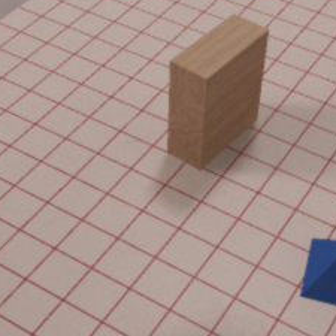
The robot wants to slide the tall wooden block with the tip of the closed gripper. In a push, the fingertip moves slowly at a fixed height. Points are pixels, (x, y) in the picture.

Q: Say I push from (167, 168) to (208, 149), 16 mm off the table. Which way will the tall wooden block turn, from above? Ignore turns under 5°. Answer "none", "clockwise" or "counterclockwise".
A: counterclockwise
